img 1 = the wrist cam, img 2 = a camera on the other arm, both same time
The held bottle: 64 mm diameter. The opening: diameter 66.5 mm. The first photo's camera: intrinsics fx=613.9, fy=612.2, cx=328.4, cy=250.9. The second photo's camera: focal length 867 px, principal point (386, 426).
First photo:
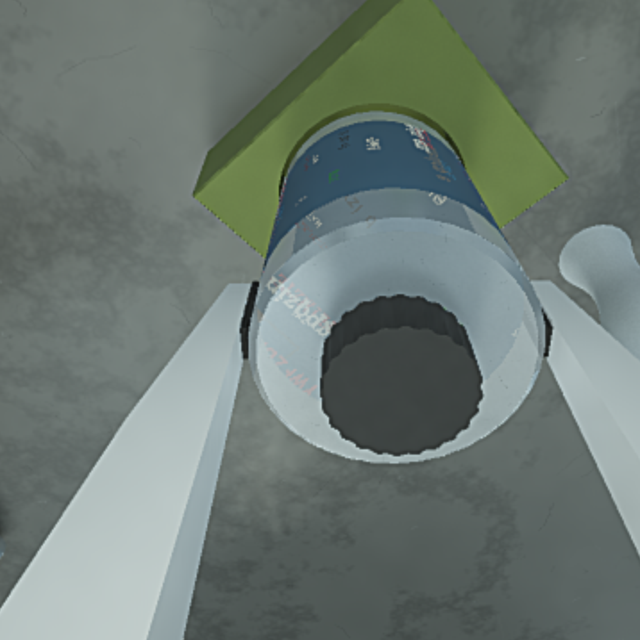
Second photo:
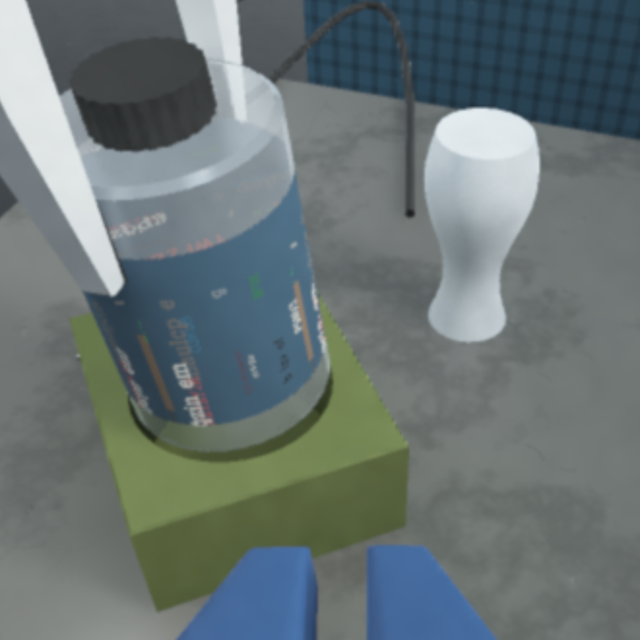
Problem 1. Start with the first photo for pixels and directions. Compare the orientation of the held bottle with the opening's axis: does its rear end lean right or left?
left
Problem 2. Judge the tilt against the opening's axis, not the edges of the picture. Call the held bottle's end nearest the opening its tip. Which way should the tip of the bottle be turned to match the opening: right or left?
Left
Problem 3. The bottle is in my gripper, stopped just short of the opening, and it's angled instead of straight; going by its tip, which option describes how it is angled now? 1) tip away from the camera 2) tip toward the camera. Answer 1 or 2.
1
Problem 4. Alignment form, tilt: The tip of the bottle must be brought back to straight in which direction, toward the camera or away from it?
The tip must be brought back 5° toward the camera.
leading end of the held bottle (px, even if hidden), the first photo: (374, 201)
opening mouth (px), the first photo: (373, 195)
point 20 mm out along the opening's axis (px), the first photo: (379, 222)
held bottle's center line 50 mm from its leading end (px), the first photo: (383, 267)
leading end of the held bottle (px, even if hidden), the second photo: (232, 378)
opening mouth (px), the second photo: (231, 384)
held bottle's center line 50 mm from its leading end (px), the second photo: (194, 255)
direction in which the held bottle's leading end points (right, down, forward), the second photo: [0.08, 0.65, 0.75]
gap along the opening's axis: 2.9 mm
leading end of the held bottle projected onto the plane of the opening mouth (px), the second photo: (233, 385)
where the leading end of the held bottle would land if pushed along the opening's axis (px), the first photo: (373, 197)
